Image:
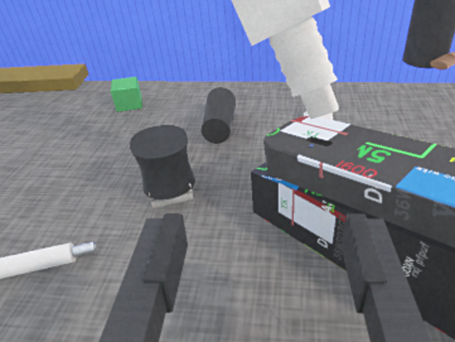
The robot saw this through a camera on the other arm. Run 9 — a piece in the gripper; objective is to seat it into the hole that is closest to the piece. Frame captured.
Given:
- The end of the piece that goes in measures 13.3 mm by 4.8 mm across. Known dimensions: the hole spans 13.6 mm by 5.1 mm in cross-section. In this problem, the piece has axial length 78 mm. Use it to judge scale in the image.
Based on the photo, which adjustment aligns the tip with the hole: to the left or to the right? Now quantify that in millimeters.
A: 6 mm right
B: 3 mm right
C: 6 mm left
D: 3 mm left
D
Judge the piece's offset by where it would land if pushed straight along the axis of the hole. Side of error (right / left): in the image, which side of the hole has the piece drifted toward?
Right
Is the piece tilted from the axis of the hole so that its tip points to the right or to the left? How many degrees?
Right, 19°
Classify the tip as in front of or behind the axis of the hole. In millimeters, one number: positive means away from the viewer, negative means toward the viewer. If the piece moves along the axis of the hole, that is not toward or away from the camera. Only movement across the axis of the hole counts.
-3
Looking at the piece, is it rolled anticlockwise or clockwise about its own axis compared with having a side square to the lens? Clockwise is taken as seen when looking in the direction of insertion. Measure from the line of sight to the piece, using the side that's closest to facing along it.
Clockwise
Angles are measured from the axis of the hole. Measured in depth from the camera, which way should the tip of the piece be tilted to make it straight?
Away from the camera
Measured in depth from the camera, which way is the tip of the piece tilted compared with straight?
Toward the camera
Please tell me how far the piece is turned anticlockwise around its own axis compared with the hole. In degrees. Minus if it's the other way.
20
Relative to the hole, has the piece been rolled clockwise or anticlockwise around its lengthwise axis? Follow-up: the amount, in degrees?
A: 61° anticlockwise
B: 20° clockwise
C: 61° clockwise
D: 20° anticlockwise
D
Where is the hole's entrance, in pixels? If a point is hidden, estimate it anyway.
(318, 141)
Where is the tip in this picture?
(324, 113)
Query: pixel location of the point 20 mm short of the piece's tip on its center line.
(306, 68)
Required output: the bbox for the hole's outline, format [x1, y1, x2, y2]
[305, 136, 332, 146]
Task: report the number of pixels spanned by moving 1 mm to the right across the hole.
2.3
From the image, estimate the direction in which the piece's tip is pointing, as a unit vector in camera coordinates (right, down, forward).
[0.42, 0.84, 0.34]
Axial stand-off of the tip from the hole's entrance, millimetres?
14 mm
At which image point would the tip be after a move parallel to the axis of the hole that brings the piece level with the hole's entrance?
(325, 143)
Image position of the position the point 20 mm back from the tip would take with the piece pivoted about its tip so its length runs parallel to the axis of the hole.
(322, 65)
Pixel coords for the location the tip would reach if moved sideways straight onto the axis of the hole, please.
(317, 111)
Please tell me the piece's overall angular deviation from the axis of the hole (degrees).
21°
